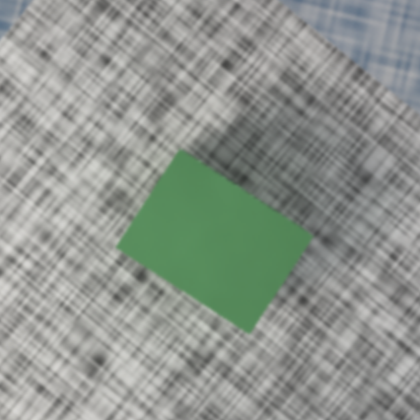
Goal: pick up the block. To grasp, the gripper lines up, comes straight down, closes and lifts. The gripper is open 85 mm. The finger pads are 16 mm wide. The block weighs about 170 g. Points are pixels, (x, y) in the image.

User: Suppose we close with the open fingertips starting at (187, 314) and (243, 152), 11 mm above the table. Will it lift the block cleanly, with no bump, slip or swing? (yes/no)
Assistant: yes
